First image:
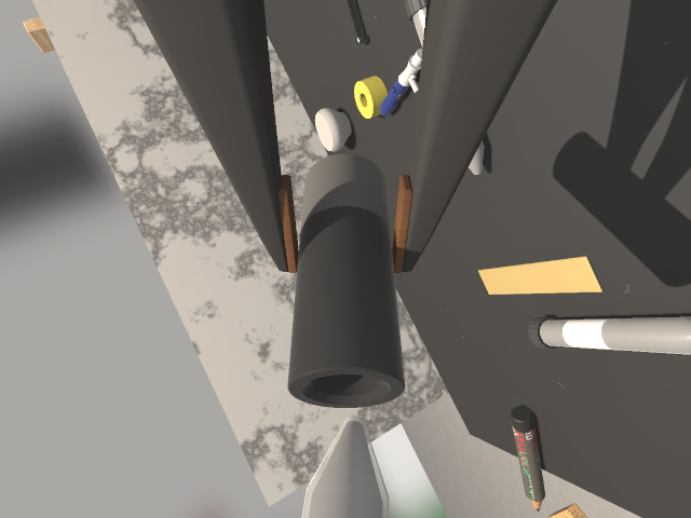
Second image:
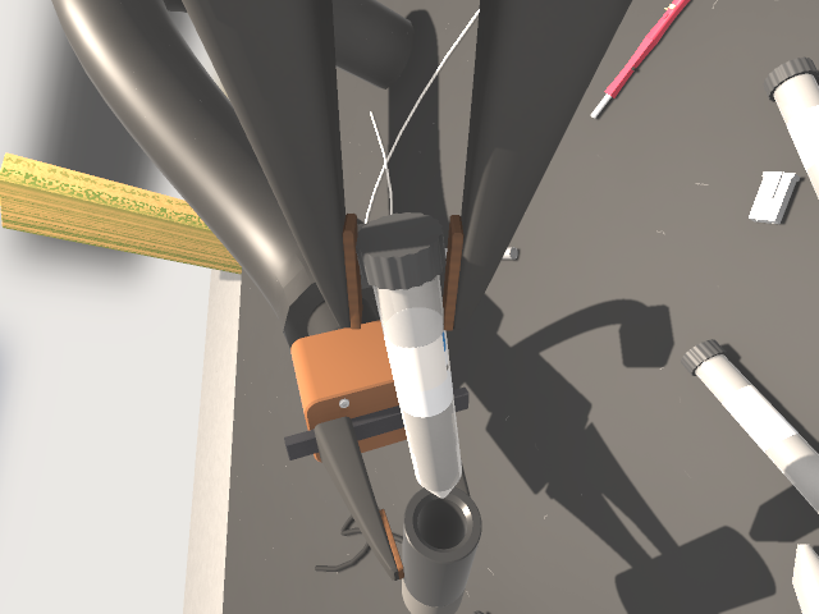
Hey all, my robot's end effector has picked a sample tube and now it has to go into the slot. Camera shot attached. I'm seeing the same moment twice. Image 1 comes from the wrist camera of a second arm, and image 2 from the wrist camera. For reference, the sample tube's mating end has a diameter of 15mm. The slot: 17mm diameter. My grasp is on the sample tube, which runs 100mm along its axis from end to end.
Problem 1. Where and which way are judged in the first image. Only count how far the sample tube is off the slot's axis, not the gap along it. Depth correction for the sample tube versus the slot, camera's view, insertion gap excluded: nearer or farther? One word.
farther
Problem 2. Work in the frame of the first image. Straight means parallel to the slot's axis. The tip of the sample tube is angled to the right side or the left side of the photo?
It is angled to the right side.
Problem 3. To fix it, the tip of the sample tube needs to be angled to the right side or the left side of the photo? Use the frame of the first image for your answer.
It needs to be angled to the left side.
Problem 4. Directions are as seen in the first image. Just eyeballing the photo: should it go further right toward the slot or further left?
It should go further left.
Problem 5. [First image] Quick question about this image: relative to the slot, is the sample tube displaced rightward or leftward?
It's displaced rightward.
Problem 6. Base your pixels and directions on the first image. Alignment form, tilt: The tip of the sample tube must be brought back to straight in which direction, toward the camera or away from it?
The tip must be brought back 7° toward the camera.
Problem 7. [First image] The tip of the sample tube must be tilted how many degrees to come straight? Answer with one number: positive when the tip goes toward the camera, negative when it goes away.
+7°
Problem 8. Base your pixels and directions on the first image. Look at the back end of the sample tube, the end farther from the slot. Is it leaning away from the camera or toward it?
Toward it
